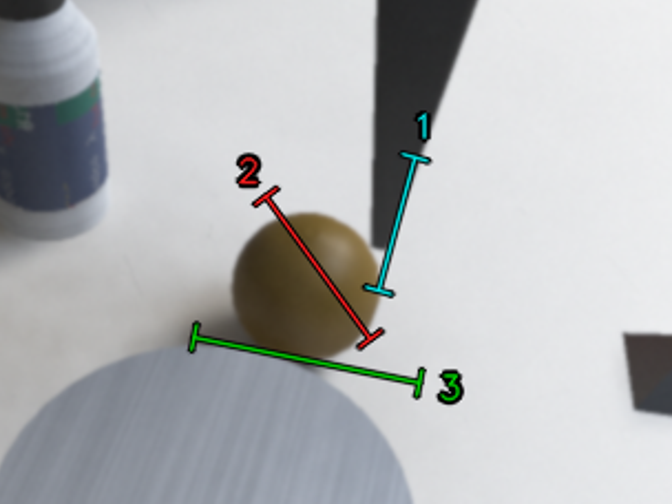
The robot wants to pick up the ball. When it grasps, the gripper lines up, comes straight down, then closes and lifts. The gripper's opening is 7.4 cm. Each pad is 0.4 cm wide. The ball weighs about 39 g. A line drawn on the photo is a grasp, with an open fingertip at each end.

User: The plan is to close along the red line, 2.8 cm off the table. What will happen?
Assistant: It's held firmly, and lifts cleanly.
